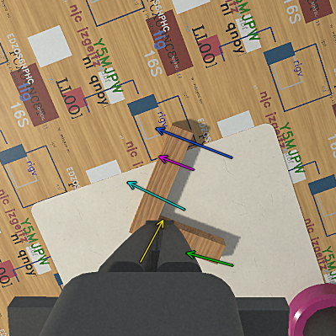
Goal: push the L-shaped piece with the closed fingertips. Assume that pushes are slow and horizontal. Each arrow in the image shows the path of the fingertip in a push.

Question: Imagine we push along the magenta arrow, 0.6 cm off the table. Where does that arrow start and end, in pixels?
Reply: From (193, 169) to (159, 156)

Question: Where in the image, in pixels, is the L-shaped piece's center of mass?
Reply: (171, 204)

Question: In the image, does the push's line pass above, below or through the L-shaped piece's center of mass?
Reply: Above it

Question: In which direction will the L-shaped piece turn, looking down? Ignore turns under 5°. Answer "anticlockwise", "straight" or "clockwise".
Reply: anticlockwise
